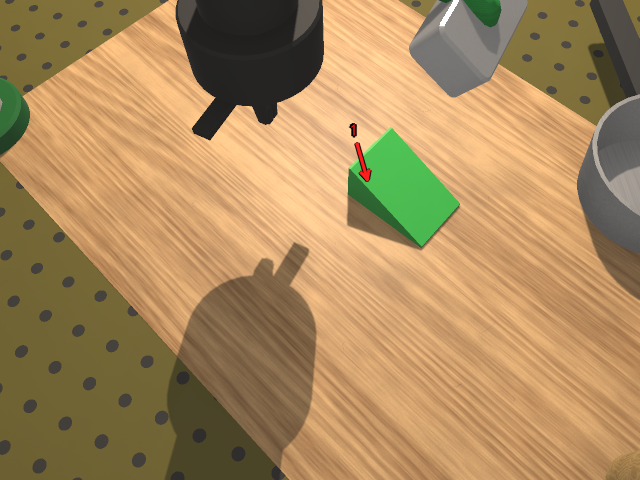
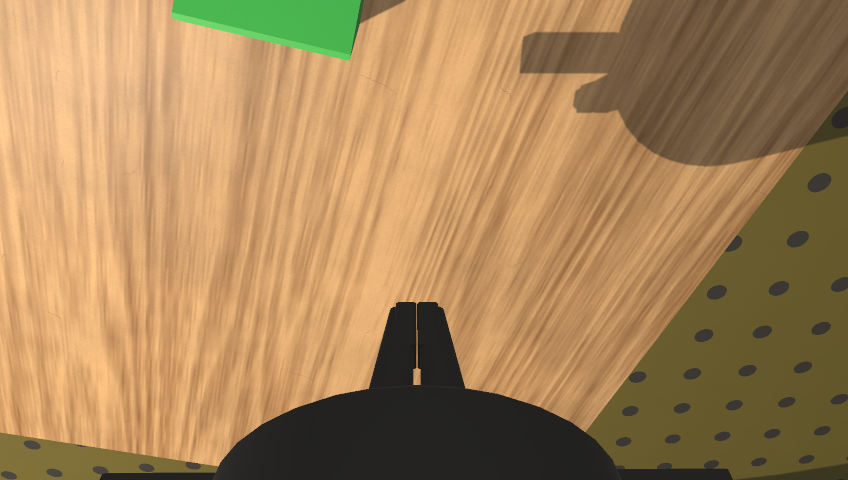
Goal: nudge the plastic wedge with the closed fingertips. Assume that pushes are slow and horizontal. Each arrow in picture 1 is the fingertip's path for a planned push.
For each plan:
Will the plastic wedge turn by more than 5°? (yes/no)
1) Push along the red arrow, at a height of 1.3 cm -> yes
